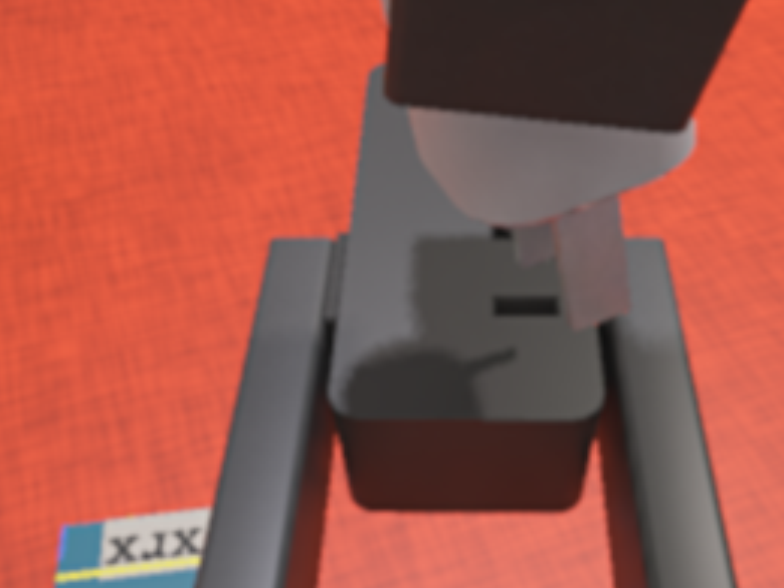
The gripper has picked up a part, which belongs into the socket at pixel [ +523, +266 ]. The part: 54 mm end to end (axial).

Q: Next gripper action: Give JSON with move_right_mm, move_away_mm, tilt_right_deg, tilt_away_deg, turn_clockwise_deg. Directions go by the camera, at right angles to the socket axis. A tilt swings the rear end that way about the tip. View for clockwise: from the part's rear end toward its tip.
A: {"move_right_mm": -5.6, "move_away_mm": 13.5, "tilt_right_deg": 13, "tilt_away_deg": -11, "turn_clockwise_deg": 22}
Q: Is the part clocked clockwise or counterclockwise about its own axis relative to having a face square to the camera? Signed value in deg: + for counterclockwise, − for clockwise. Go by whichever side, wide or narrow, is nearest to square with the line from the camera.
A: 21
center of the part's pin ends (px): (571,287)
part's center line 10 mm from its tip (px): (559,206)
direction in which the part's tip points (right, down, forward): [0.20, 0.77, 0.61]
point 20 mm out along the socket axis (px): (533,139)
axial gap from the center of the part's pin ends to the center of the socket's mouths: 12 mm
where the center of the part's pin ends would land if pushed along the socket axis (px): (562,357)
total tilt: 16 deg
